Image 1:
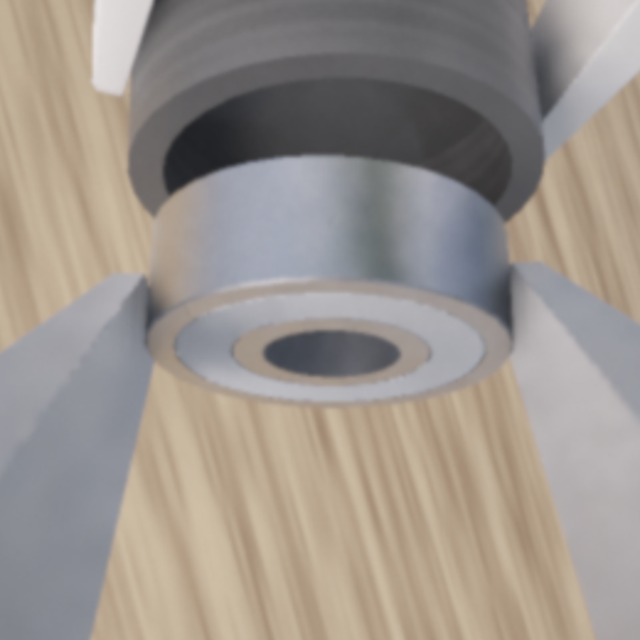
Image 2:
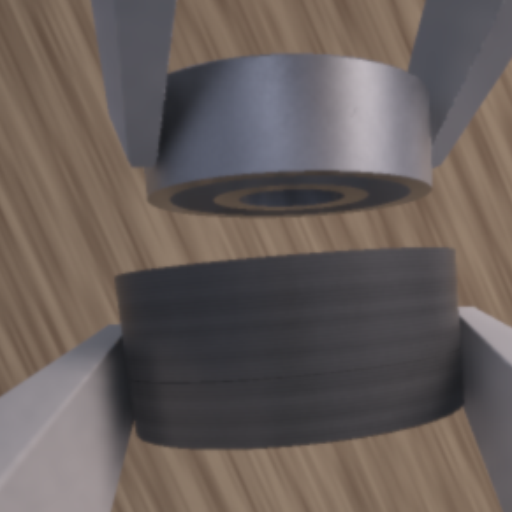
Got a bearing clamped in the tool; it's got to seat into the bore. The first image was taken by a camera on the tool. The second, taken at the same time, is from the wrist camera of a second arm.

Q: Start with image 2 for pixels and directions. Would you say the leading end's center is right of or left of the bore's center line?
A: right
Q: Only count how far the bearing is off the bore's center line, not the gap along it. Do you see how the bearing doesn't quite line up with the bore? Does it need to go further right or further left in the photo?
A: It needs to go further left.
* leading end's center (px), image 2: (291, 198)
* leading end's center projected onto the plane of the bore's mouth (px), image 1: (329, 178)
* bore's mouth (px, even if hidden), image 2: (287, 264)
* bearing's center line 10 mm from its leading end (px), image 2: (287, 134)
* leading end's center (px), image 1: (332, 249)
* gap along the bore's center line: 10 mm
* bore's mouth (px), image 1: (340, 183)
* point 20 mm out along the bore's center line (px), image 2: (275, 138)
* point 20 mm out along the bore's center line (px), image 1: (346, 320)
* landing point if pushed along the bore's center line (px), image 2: (298, 263)
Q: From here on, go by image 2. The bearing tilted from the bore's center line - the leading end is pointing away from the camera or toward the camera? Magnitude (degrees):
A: 1° toward
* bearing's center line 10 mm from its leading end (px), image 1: (332, 320)
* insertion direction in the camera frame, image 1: [-0.06, -0.95, 0.32]
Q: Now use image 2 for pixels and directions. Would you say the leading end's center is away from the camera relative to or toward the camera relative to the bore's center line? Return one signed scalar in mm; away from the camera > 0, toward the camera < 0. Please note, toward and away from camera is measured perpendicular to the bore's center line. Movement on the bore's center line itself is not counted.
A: -1
